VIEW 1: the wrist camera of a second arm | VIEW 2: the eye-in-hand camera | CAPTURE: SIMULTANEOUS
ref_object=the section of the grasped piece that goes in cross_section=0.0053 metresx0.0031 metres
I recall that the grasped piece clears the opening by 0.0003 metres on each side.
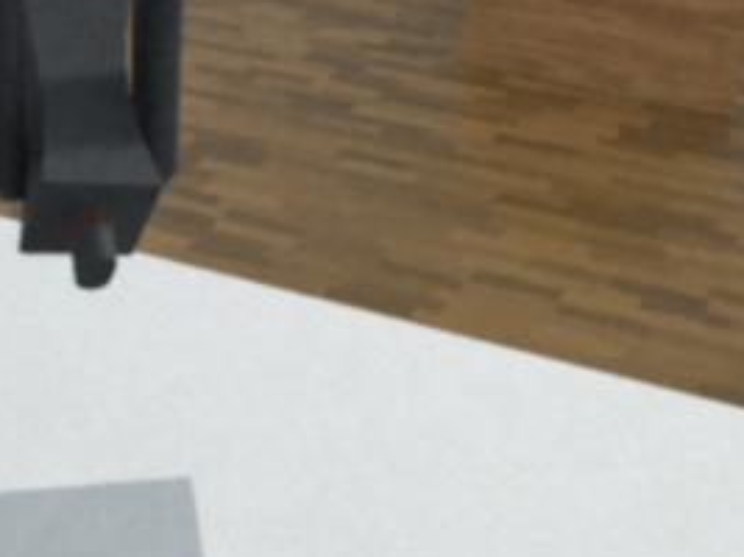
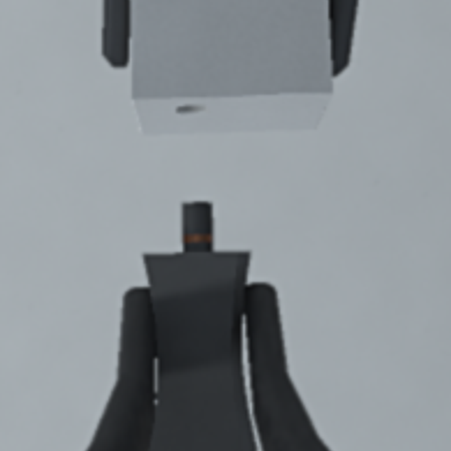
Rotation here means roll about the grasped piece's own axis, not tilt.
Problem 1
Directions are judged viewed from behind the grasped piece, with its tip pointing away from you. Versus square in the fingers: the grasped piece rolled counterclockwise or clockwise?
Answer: Counterclockwise
